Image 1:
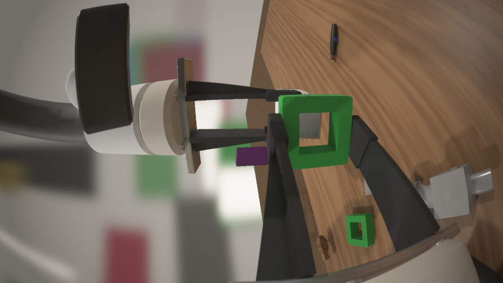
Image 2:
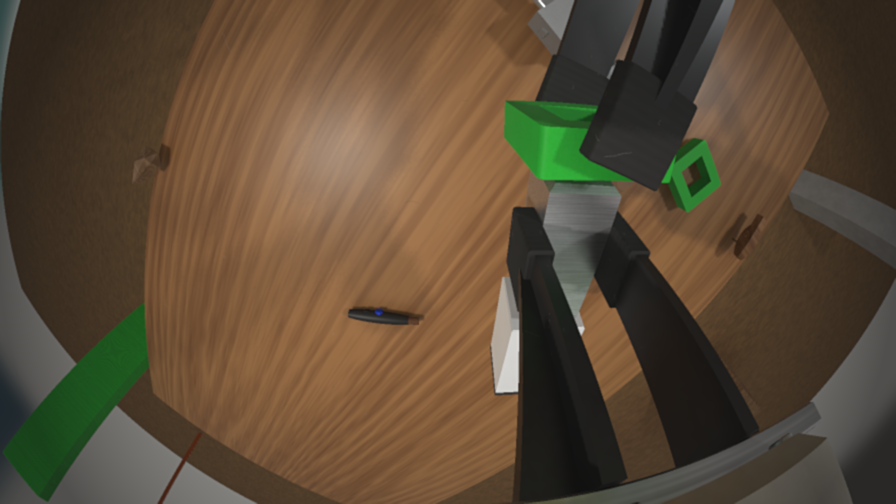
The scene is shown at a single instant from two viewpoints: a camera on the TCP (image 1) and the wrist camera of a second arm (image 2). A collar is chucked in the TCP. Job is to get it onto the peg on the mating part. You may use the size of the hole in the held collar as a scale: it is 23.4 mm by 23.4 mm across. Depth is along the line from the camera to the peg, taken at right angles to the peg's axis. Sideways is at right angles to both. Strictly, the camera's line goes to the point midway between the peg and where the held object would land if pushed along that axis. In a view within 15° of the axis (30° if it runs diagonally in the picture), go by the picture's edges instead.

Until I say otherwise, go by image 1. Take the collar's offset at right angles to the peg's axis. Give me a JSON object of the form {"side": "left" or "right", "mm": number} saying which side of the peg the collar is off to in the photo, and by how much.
{"side": "right", "mm": 3.7}

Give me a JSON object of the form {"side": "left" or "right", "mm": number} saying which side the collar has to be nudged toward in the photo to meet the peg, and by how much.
{"side": "left", "mm": 3.7}

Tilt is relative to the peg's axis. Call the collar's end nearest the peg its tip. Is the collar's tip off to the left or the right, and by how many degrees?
The left, 5.7°

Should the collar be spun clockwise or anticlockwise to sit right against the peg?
clockwise

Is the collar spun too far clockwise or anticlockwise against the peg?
anticlockwise

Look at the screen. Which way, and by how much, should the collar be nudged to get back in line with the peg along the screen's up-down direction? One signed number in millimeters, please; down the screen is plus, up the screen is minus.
-2.4 mm

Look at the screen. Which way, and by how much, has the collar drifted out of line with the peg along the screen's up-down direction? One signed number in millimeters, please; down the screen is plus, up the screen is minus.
+2.4 mm

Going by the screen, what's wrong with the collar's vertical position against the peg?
It's low

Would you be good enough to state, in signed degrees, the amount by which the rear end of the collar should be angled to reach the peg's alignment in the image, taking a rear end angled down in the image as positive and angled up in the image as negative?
+1.7°

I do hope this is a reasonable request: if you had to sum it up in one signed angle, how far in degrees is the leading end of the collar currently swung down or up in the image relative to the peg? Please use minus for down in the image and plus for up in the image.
-1.7°

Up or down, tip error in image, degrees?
Down 1.7°

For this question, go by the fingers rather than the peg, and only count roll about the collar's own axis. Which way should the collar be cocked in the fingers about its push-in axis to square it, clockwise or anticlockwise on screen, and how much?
clockwise, 3.1°

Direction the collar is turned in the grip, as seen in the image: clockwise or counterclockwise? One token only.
counterclockwise

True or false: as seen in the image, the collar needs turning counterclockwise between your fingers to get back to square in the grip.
False
